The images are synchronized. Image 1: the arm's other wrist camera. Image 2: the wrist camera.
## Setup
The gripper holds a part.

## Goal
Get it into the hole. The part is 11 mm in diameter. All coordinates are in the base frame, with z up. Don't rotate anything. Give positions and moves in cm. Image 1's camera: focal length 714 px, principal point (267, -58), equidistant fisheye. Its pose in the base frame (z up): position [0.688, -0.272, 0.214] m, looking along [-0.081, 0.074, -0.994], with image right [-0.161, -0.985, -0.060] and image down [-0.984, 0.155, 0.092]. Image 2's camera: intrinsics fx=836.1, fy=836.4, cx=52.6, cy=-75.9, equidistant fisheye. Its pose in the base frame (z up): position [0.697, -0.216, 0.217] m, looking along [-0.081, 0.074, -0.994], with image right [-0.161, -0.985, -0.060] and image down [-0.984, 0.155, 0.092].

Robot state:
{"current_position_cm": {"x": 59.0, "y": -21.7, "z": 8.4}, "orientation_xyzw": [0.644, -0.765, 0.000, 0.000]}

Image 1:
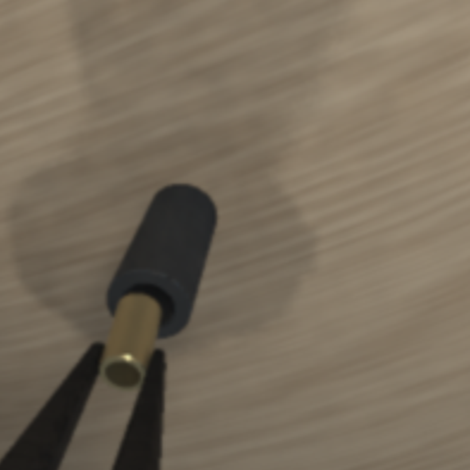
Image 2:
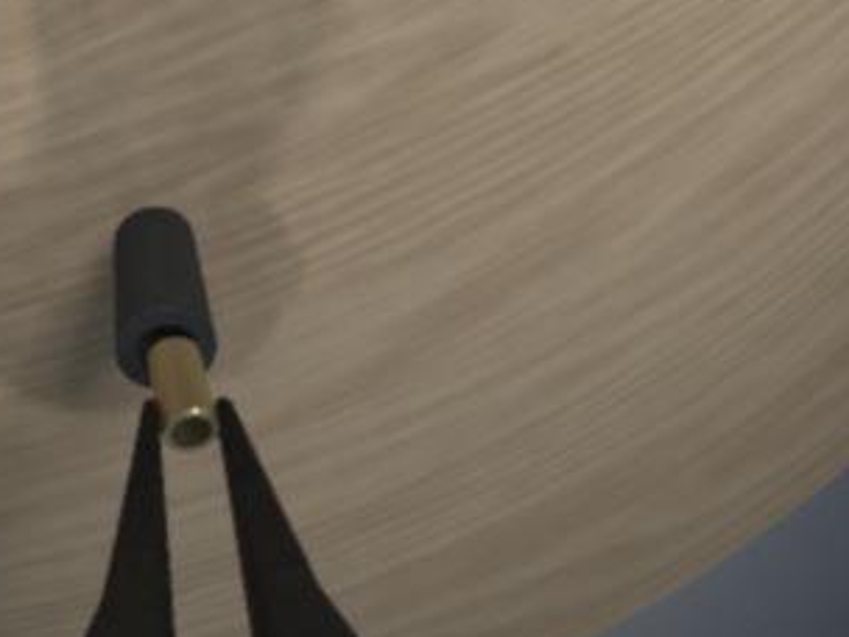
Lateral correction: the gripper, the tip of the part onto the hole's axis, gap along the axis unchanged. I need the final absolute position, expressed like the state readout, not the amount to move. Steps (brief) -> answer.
Now at {"x": 59.0, "y": -21.7, "z": 8.4}
Move by {"x": -0.6, "y": 0.1, "z": 0.0}
x: 59.0 - 0.6 = 58.4
y: -21.7 + 0.1 = -21.6
z: 8.4 + 0.0 = 8.4
Final answer: {"x": 58.4, "y": -21.6, "z": 8.4}
